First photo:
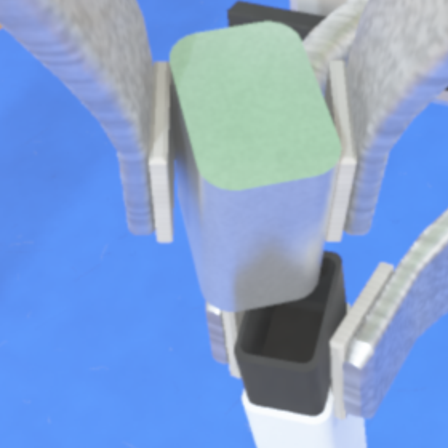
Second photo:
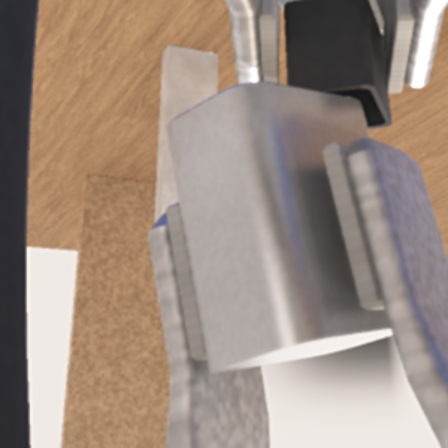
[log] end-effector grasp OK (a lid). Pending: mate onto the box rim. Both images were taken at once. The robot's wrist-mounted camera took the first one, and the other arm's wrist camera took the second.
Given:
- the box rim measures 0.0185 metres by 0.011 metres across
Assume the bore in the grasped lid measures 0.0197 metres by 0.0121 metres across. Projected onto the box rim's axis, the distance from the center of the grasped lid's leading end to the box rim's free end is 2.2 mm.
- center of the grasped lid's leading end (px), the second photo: (266, 114)
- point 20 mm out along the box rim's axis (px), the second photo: (353, 266)
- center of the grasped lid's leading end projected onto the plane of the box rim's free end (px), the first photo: (248, 241)
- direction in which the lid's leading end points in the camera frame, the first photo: [0.02, 0.57, 0.82]
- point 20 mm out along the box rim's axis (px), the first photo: (270, 211)
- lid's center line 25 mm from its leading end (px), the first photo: (251, 117)

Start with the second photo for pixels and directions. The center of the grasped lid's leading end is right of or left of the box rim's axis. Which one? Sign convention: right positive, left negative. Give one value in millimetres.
-9.6
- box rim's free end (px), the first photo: (288, 304)

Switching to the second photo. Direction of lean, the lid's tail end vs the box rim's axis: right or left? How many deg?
right, 10°

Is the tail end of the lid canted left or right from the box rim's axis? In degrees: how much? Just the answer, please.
right, 10°
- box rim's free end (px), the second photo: (342, 111)
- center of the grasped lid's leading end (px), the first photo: (245, 232)

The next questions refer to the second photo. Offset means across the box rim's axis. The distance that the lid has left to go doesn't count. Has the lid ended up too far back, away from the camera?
No
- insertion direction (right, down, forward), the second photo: [-0.05, -0.92, 0.39]

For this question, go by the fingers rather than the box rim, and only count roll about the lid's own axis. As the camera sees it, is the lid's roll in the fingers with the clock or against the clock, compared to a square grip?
against the clock

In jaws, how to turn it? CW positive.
+13°
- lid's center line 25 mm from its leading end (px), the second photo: (313, 321)

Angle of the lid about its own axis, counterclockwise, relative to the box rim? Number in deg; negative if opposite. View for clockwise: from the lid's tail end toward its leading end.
29

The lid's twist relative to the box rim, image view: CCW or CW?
CCW
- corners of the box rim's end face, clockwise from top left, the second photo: (284, 94), (373, 83), (393, 126), (316, 135)
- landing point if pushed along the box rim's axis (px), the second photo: (266, 97)

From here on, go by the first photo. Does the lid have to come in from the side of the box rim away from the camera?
Yes
